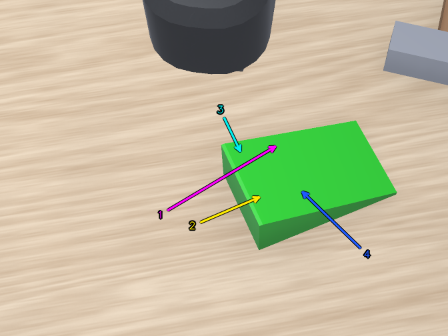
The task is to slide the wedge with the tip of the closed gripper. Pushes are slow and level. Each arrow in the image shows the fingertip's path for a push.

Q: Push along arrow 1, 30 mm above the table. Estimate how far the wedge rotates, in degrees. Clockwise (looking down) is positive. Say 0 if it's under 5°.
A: 29
